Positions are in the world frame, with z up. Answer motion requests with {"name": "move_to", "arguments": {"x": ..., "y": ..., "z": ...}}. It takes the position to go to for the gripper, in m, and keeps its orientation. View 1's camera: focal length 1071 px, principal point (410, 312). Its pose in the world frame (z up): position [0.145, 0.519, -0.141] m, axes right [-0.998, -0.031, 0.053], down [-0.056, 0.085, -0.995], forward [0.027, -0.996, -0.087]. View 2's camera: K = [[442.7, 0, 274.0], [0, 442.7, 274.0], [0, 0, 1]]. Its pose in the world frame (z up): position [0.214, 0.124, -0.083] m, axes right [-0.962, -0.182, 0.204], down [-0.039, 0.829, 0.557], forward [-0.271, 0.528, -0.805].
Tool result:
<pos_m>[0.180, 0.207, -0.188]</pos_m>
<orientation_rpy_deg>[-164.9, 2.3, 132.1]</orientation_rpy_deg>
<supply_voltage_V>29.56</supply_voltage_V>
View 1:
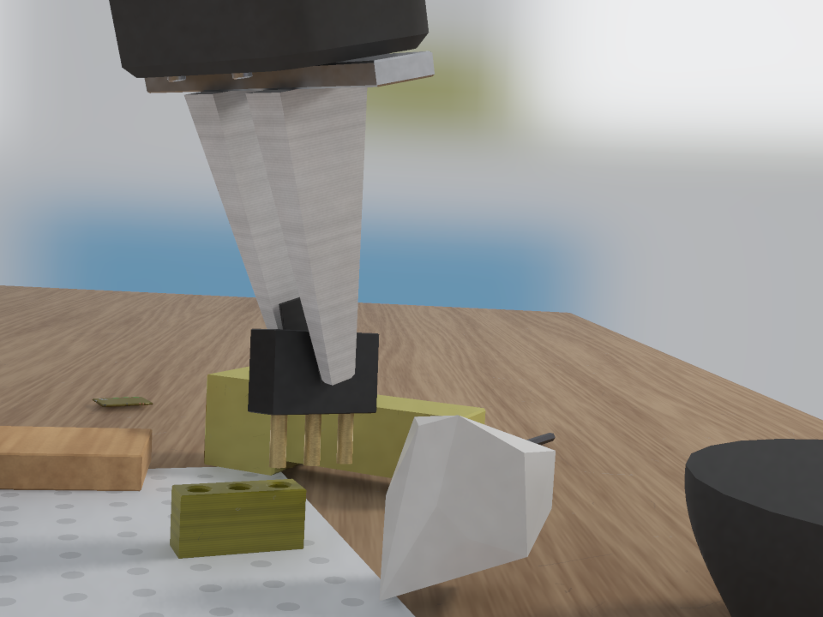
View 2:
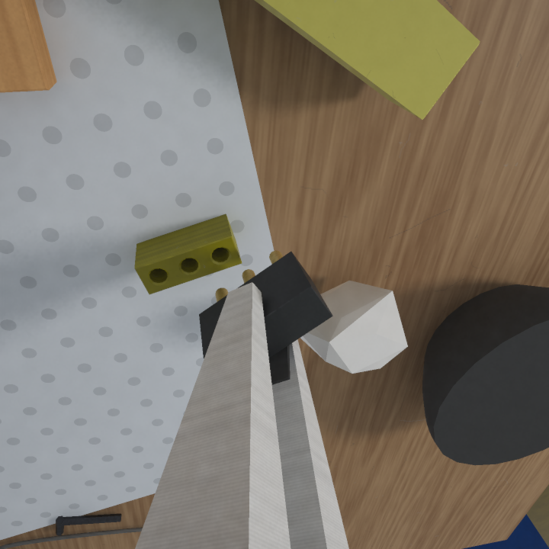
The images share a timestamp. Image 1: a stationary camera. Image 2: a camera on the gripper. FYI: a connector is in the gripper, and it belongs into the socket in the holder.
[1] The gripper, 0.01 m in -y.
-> {"name": "move_to", "arguments": {"x": 0.180, "y": 0.197, "z": -0.188}}
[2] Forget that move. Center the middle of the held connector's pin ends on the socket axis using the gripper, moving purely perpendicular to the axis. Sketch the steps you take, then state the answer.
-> Now at [0.180, 0.207, -0.188]
Move by [0.021, 0.002, 0.000]
x: 0.180 + 0.021 = 0.201
y: 0.207 + 0.002 = 0.209
z: -0.188 + 0.000 = -0.188
=> {"name": "move_to", "arguments": {"x": 0.201, "y": 0.209, "z": -0.188}}
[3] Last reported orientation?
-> [-164.9, 2.3, 132.1]
